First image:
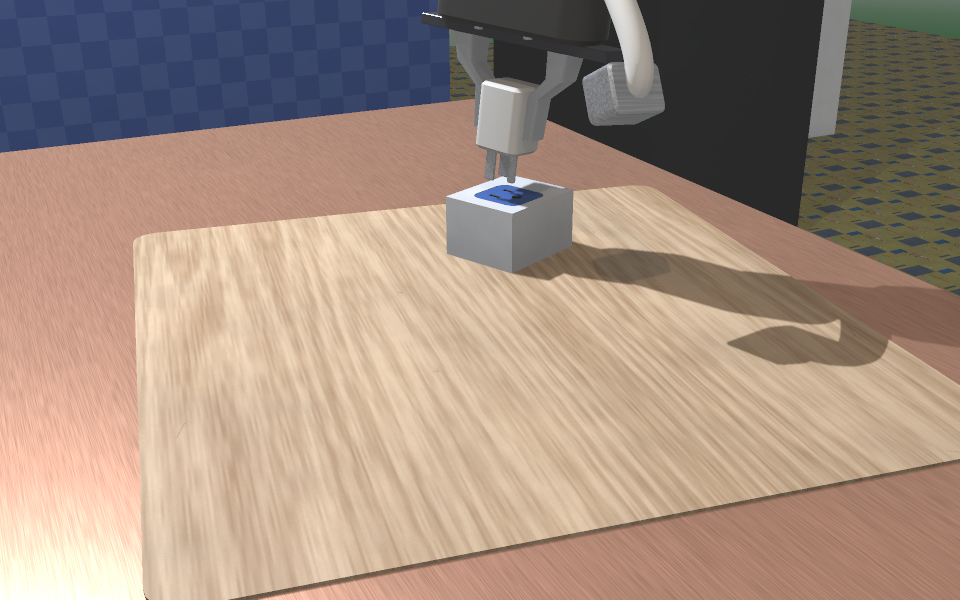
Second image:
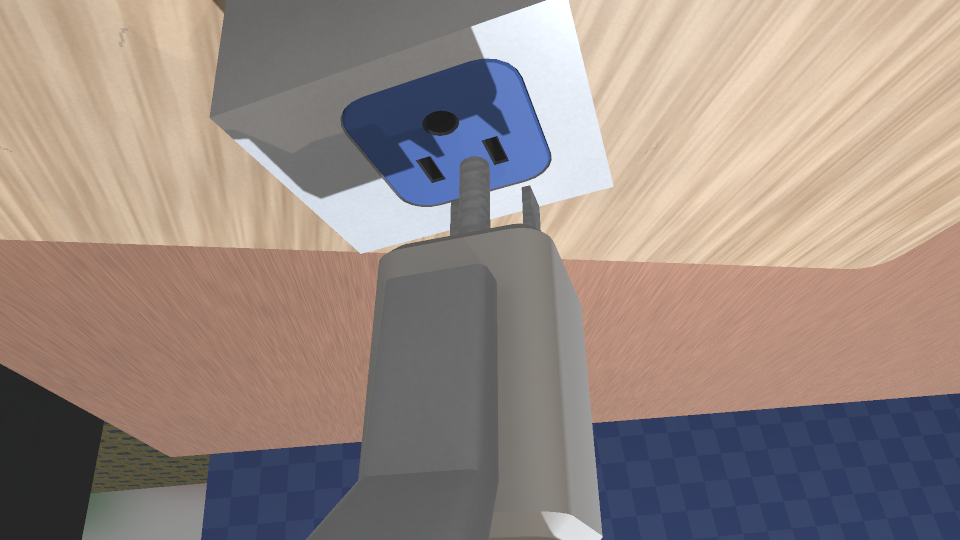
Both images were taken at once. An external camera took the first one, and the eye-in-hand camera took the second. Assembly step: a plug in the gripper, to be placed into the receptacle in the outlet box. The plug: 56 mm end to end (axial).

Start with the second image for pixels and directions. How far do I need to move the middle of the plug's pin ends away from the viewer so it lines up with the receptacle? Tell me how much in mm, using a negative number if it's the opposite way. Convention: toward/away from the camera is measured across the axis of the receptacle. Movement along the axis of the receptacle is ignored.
1

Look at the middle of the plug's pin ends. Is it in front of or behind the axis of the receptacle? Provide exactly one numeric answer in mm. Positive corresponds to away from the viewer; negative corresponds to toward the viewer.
-1

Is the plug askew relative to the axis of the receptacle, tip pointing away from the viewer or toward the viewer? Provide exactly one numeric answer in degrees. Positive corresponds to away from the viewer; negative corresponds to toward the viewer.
2

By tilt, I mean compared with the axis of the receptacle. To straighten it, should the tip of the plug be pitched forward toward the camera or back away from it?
The tip should be pitched forward toward the camera.

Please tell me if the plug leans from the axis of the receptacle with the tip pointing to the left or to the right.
Right

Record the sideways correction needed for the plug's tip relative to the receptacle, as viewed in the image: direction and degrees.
Left, 6°
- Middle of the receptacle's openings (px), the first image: (508,195)
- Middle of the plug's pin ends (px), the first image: (502,179)
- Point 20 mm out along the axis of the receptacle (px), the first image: (509,161)
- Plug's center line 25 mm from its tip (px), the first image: (507,137)
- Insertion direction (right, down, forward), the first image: [0.00, 0.92, 0.39]
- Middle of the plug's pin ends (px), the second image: (486,185)
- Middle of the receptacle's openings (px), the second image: (453,144)
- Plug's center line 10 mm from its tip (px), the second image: (486,235)
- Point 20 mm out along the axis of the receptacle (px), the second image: (462,241)
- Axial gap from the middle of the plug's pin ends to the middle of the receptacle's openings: 10 mm
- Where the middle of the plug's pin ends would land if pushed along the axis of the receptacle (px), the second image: (480,137)
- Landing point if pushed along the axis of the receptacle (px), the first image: (502,196)

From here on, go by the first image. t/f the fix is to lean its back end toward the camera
true

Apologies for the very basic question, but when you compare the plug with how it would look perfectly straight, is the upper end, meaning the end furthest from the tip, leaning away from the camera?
Yes

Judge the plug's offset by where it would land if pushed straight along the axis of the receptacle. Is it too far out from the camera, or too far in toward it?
Too far in toward the camera, 4 mm.
